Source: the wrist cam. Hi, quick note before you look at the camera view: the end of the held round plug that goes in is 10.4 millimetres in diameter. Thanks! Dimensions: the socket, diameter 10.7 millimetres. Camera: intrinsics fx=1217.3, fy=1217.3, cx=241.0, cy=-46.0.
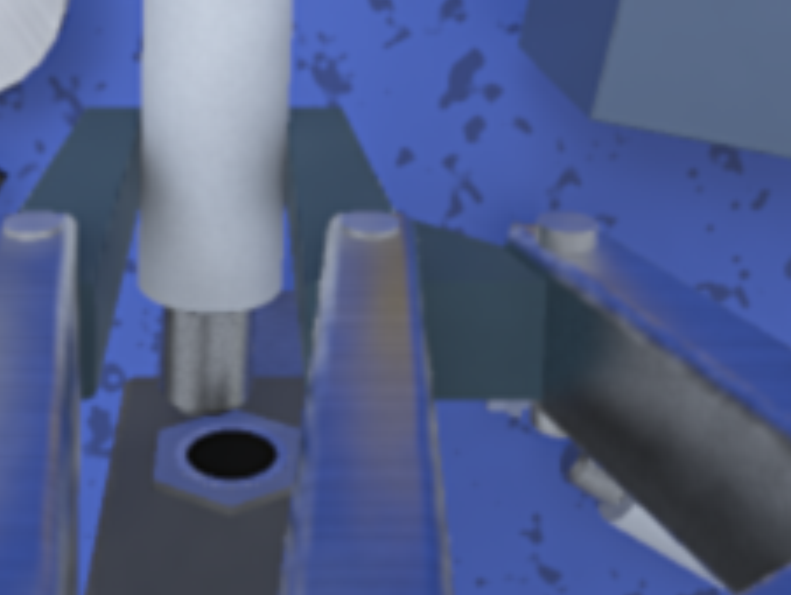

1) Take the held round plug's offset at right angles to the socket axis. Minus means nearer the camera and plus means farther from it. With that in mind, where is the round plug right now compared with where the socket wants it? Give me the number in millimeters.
-3.4 mm
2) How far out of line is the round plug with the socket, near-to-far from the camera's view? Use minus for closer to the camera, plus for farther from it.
-3.4 mm
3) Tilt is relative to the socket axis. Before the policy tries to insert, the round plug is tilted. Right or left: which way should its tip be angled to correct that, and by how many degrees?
Right, 2 degrees
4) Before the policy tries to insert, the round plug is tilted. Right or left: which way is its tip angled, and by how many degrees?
Left, 2 degrees
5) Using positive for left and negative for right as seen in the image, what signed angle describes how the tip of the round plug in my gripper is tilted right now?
2°
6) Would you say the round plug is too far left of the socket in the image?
Yes
